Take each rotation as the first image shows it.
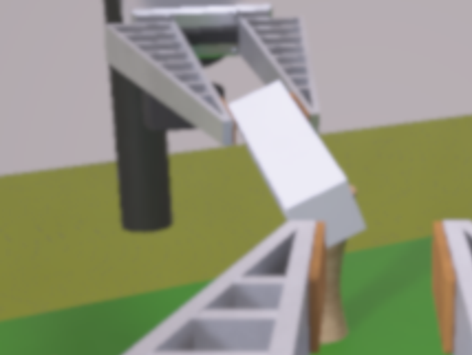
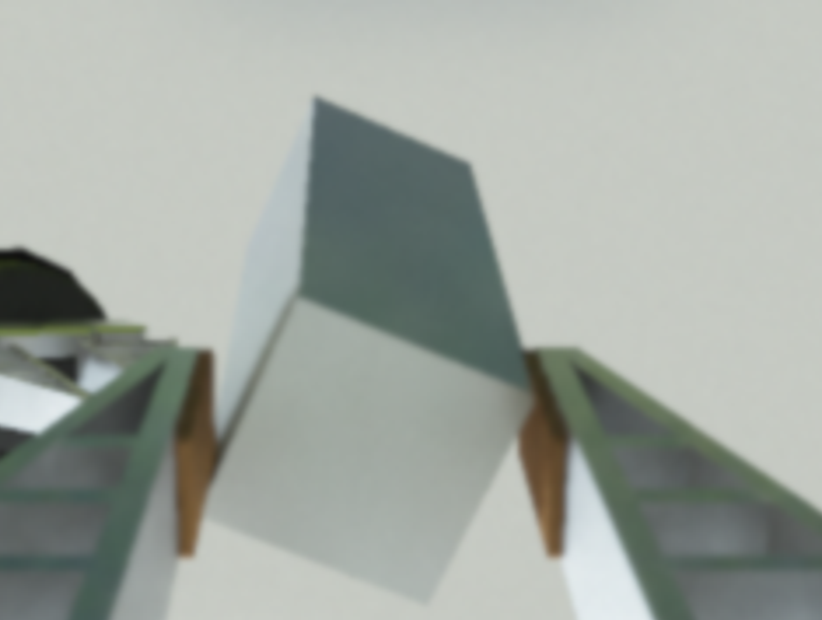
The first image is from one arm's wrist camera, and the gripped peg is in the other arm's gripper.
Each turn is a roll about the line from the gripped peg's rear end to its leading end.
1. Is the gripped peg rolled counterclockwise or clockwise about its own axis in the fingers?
counterclockwise
